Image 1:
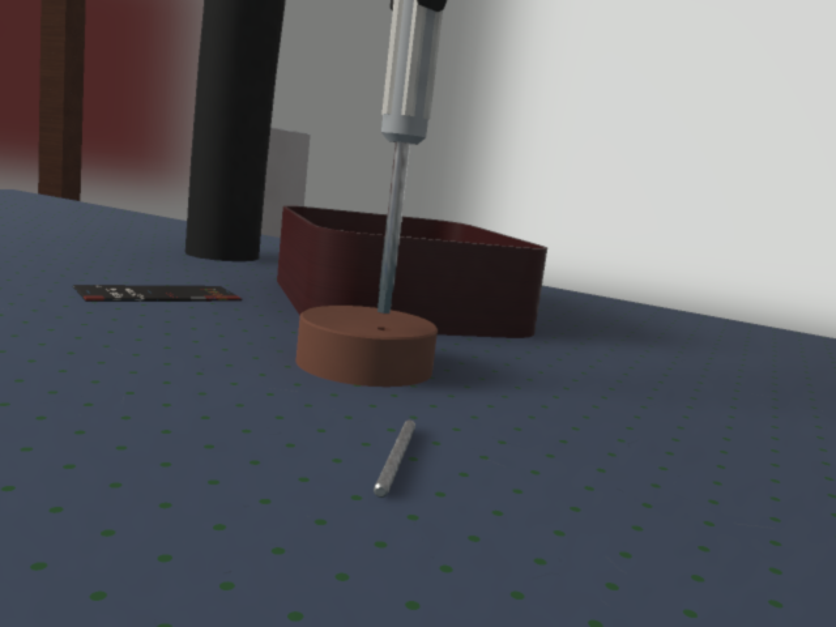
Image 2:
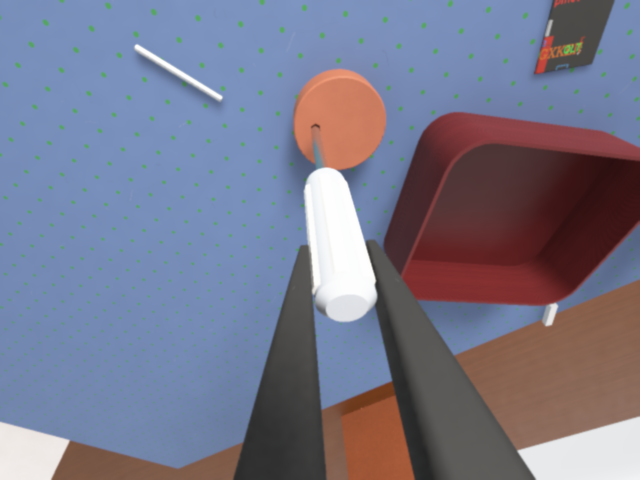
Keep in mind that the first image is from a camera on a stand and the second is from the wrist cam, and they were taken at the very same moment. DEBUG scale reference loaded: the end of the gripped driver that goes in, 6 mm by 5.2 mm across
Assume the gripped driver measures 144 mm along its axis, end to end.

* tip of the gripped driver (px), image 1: (383, 312)
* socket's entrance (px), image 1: (384, 329)
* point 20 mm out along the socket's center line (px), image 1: (389, 282)
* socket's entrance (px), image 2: (315, 128)
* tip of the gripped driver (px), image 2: (315, 130)
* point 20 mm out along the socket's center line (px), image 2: (317, 140)
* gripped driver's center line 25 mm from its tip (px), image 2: (317, 145)
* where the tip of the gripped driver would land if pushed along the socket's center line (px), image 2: (314, 126)
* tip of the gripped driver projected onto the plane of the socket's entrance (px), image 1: (381, 329)

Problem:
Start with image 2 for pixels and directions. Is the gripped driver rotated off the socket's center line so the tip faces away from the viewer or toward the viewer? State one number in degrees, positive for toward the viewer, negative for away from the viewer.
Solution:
0

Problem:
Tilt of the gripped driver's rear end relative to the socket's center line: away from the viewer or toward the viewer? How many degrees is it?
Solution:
0°

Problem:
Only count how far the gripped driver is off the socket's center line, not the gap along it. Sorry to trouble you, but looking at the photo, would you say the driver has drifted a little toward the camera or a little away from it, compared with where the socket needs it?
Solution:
toward

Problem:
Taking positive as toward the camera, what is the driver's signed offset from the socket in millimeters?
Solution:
+2 mm

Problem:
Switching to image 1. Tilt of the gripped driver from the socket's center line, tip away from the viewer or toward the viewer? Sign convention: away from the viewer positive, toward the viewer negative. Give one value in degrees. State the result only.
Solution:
0
